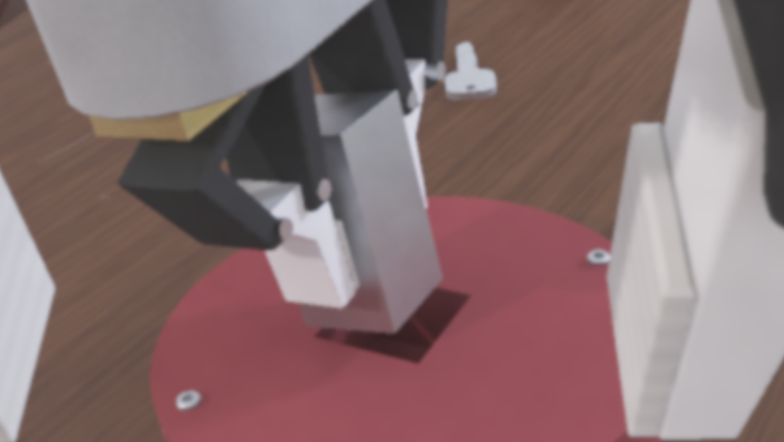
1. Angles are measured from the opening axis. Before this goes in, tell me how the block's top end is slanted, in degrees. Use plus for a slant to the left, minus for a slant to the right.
+7°

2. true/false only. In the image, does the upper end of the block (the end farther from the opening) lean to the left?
true

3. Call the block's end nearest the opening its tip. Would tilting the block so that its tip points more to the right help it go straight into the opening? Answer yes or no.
no

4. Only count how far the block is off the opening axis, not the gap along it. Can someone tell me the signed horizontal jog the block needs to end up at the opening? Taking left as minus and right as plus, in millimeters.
+4 mm

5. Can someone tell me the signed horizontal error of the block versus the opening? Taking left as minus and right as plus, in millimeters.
-4 mm

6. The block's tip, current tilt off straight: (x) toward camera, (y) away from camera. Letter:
x

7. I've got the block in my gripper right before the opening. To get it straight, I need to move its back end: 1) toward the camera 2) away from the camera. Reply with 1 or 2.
1

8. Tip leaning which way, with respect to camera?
Toward the camera.
